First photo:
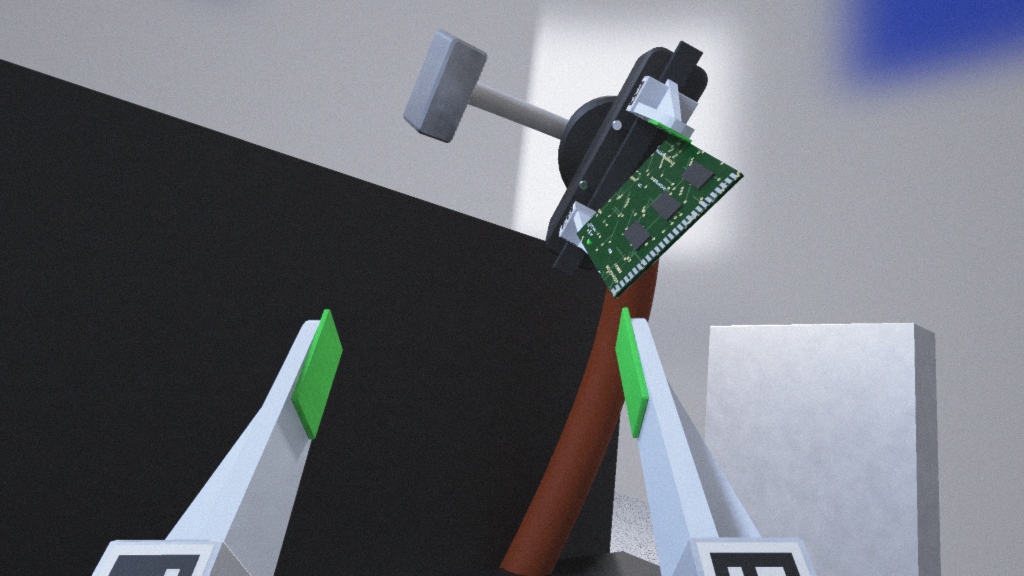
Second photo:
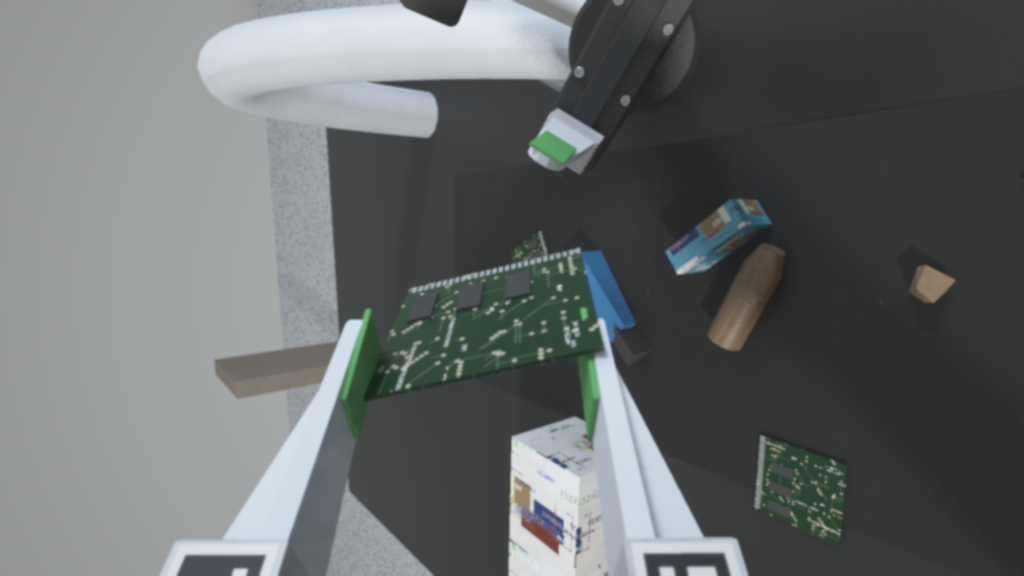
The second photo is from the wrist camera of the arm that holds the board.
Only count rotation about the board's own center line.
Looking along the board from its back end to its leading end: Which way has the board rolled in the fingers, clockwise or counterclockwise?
Counterclockwise

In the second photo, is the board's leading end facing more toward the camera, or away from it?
Away

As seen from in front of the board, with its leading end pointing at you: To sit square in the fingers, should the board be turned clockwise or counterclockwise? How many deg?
14.9° counterclockwise

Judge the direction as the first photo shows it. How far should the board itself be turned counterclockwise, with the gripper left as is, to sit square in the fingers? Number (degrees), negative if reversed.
14.9

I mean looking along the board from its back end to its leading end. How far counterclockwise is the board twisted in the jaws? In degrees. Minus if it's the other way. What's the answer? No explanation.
14.9
